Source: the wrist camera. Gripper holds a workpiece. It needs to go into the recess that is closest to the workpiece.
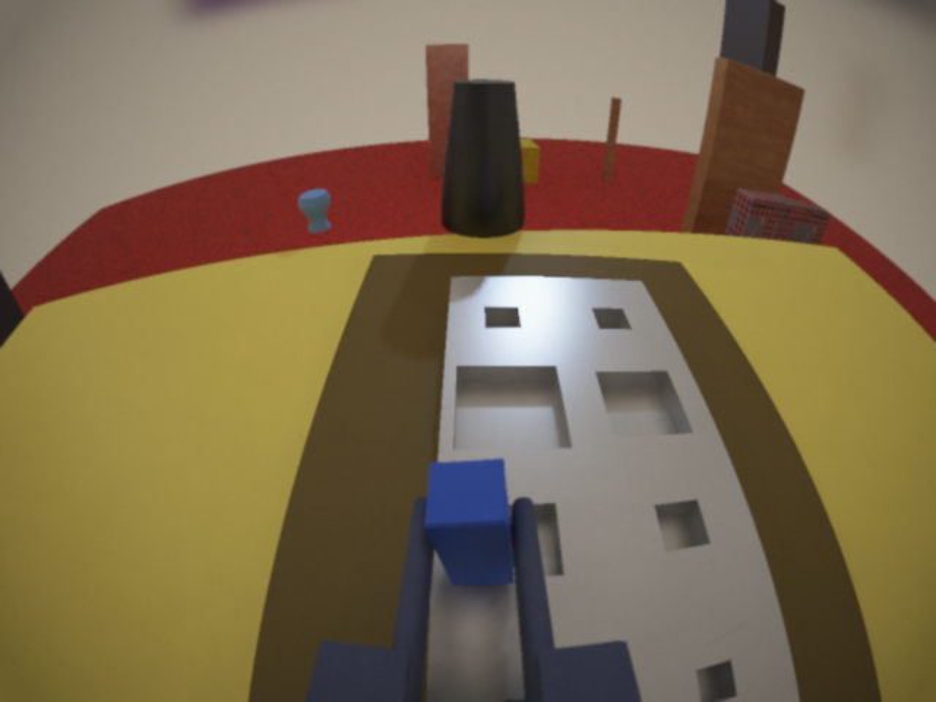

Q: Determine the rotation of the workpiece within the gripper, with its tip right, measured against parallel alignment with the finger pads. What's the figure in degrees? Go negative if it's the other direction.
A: 7
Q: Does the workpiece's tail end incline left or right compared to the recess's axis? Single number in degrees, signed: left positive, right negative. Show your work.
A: Tip at (483, 559)
30 mm back along its center line: (470, 509)
If it were straight, that would be at (486, 516)
The difference has a component of 17.3 px left
At about 4.45 px/mm, that's 17.3 / 4.45 = 3.9 mm
Its tail end leans asin(3.9 / 30) = 7° that way, so its tip points right
So: 7
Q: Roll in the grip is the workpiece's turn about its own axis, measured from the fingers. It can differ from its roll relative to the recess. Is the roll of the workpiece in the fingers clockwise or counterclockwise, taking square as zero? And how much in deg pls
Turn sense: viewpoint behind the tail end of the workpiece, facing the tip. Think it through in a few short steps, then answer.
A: Across its tip, its midline runs from (456, 560) to (510, 557)
Square in the fingers, that would run from (456, 560) to (510, 557)
So it's rolled about 0°
So: 0°
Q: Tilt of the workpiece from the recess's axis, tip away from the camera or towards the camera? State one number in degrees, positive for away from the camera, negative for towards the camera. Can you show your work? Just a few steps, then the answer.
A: Tip at (483, 559)
30 mm back along its center line: (470, 509)
If it were straight, that would be at (486, 516)
The difference has a component of 5.4 px away from the camera
At about 3.95 px/mm, that's 5.4 / 3.95 = 1.4 mm
Its tail end leans asin(1.4 / 30) = 3° that way, so its tip points towards the camera
So: -3
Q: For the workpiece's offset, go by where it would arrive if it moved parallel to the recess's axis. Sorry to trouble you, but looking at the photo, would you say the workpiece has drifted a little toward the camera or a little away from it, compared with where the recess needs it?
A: toward
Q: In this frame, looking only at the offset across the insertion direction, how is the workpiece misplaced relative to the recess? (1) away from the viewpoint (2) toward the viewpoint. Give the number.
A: 2
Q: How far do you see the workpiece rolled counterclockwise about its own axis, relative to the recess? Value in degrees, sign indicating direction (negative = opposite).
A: 0
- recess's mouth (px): (519, 539)
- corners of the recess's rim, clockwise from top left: (478, 504), (555, 502), (563, 575), (479, 578)
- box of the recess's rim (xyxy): [478, 502, 563, 578]
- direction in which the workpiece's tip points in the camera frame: [0.12, 0.78, 0.62]
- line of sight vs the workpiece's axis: 23°
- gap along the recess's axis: 1.9 mm
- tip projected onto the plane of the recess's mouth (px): (483, 561)
